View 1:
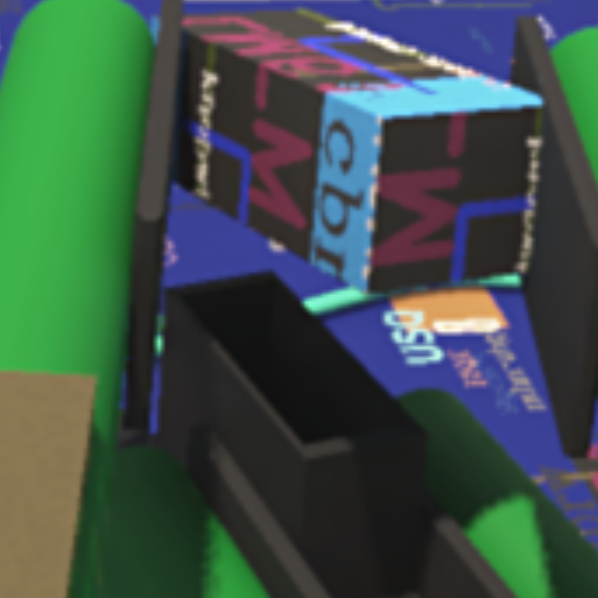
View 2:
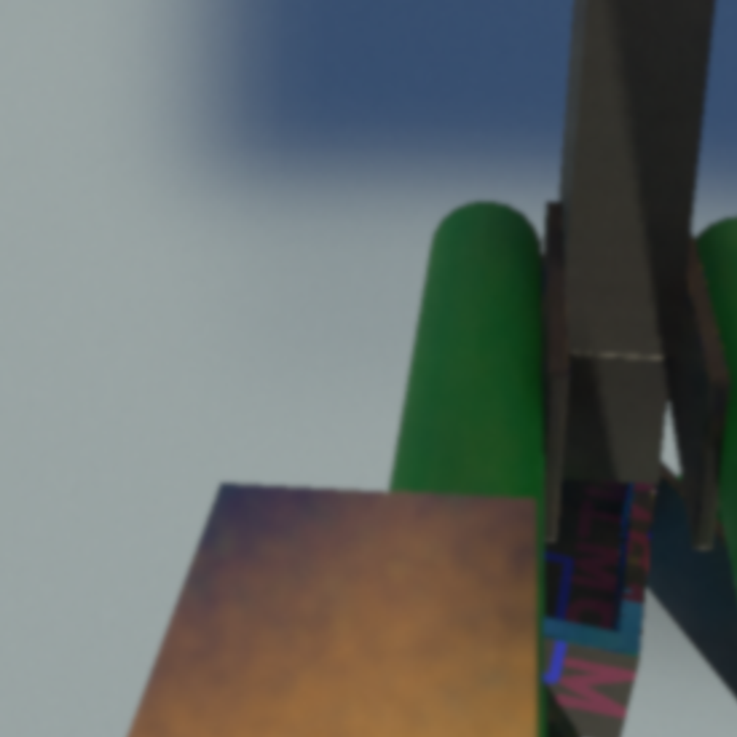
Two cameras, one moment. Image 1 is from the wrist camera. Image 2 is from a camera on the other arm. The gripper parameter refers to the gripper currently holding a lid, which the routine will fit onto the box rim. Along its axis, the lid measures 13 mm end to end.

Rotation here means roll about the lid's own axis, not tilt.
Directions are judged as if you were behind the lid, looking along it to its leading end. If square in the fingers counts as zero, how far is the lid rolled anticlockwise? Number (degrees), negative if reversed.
31
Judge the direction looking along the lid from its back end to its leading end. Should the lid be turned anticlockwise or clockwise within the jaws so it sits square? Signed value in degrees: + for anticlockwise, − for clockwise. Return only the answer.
-31
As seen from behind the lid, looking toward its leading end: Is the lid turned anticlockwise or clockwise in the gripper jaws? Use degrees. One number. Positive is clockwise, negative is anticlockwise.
-31
